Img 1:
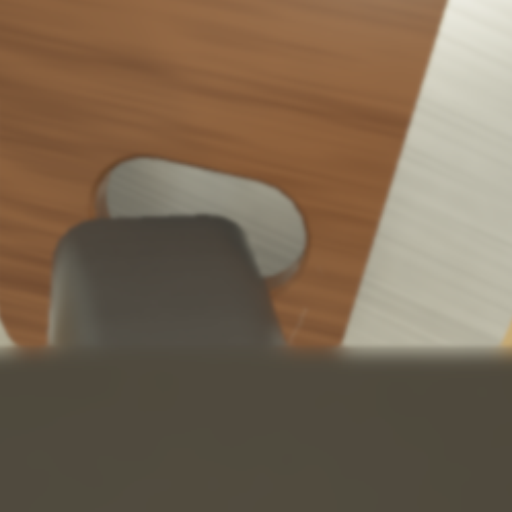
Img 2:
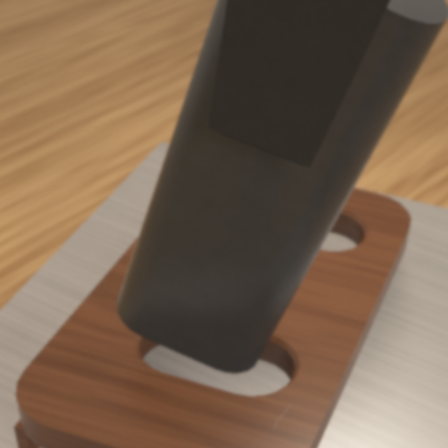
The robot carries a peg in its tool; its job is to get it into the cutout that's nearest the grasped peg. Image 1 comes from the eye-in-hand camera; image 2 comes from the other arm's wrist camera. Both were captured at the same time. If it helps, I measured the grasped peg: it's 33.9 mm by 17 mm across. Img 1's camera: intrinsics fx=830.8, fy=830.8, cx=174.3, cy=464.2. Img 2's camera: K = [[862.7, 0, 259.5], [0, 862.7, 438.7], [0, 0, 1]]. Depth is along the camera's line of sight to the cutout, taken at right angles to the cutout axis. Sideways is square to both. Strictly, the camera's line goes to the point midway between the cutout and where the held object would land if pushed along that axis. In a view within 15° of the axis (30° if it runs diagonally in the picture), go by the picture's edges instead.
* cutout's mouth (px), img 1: (196, 231)
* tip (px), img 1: (153, 264)
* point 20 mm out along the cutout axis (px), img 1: (169, 282)
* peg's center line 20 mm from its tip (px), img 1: (163, 327)
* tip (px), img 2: (189, 328)
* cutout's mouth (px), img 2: (216, 352)
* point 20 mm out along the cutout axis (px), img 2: (218, 280)
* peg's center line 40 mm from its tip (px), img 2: (251, 186)
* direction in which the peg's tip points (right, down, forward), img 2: [-0.35, 0.57, 0.75]
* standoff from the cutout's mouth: 8 mm
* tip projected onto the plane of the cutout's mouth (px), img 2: (189, 356)
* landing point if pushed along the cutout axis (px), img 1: (165, 244)
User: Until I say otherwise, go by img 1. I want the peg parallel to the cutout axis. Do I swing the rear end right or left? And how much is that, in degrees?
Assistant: left, 17 degrees
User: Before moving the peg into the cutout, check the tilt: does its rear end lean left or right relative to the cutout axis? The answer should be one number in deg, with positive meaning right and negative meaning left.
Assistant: 17
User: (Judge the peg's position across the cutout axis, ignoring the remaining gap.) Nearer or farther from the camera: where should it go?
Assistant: nearer
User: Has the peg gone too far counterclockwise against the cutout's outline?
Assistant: Yes
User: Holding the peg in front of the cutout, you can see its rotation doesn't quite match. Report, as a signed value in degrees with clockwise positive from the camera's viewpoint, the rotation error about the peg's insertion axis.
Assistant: -8 degrees
